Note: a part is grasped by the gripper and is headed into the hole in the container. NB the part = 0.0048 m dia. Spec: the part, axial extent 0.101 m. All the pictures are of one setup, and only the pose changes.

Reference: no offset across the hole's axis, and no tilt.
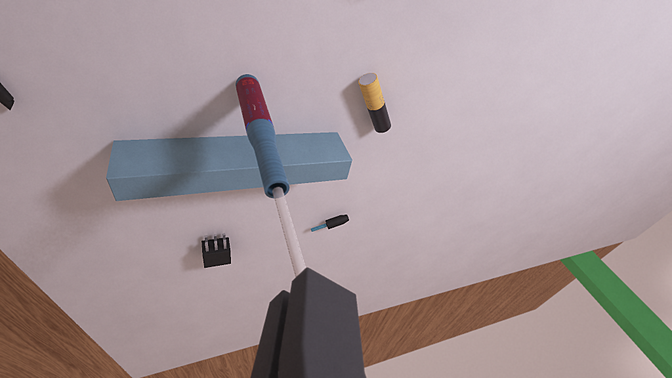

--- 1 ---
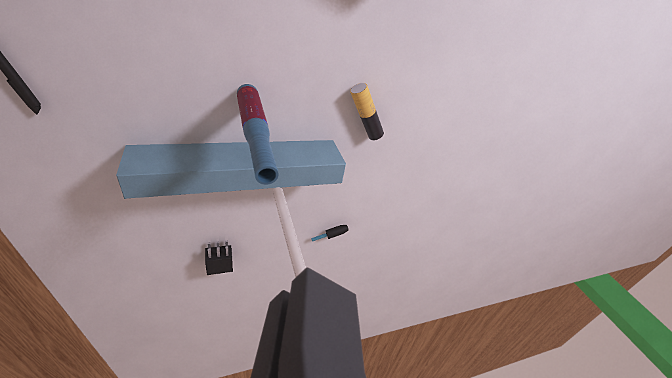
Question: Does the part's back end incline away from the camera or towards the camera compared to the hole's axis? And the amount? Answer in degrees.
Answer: Away, 6°
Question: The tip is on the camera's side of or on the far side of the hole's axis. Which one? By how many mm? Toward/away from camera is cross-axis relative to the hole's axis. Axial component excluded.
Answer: Camera's side, 3.4 mm
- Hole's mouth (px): [267, 175]
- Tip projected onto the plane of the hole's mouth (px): [271, 169]

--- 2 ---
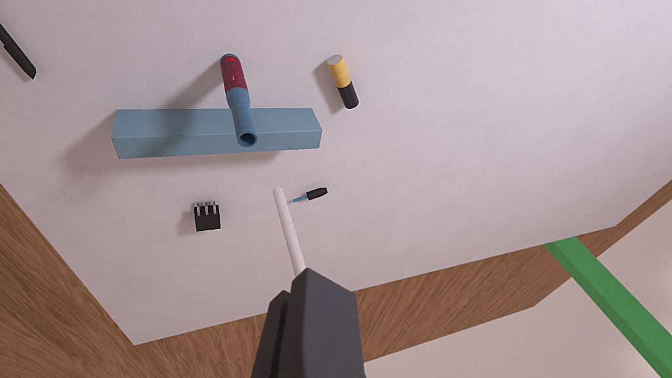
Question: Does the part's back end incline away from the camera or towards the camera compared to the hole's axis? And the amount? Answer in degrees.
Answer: 0°
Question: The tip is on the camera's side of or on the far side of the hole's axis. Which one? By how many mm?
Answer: Camera's side, 9.2 mm
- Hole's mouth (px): [247, 139]
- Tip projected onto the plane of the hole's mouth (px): [259, 123]

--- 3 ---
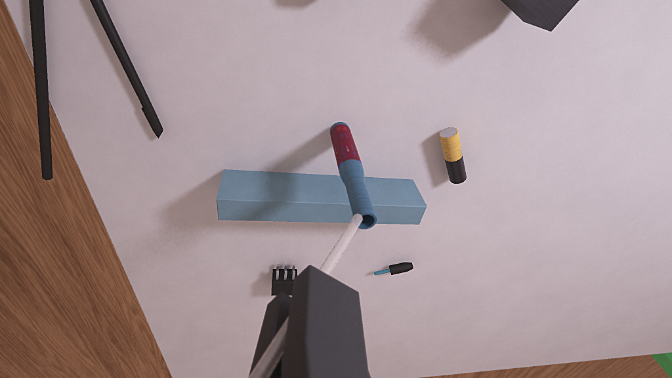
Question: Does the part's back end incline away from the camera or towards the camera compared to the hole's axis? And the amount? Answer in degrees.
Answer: Towards, 19°
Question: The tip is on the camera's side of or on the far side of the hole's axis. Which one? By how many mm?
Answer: Camera's side, 5.2 mm
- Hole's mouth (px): [365, 221]
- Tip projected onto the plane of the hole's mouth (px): [357, 216]

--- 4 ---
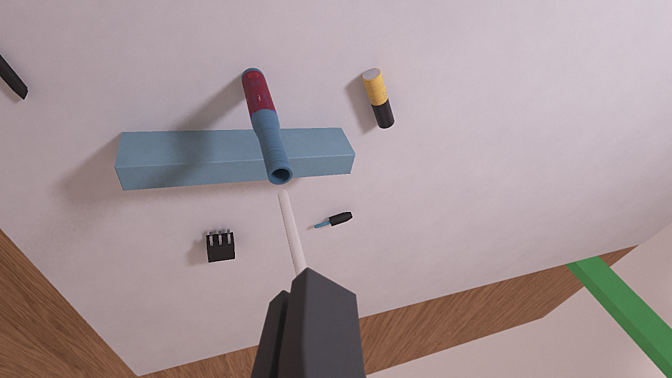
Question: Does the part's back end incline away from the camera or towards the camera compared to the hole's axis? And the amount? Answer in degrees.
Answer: Towards, 1°
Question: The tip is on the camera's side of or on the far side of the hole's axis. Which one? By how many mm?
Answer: Far side, 4.9 mm
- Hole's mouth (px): [280, 175]
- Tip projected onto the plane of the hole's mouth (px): [279, 183]

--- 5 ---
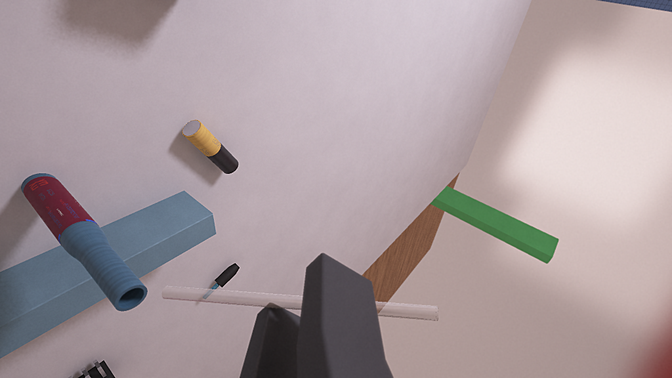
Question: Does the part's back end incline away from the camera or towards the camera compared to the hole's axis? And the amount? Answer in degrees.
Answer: Towards, 4°
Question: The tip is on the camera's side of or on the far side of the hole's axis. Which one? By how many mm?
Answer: Camera's side, 4.2 mm
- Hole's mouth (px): [131, 298]
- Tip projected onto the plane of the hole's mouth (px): [150, 275]

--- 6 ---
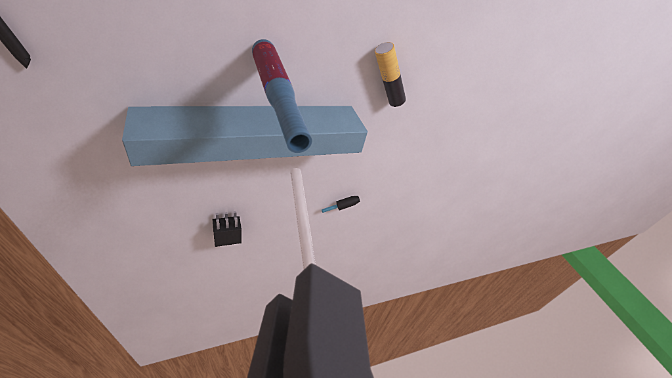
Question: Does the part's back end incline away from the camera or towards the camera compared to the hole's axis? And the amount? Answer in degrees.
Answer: Away, 8°
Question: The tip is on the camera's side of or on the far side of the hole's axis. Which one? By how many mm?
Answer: Far side, 5.1 mm
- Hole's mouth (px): [299, 142]
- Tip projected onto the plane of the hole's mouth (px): [290, 155]
